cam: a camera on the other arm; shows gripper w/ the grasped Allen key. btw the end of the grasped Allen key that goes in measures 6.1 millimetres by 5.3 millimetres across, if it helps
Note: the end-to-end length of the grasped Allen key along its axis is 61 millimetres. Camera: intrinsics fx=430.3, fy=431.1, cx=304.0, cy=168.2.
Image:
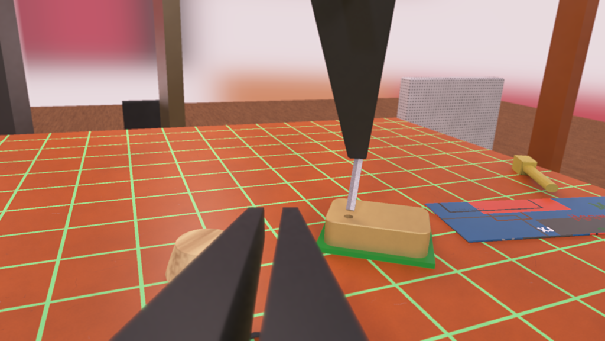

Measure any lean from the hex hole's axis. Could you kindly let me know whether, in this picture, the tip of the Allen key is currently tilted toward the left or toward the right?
The tip is tilted toward the left.
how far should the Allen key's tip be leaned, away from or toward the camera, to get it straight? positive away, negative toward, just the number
+30°
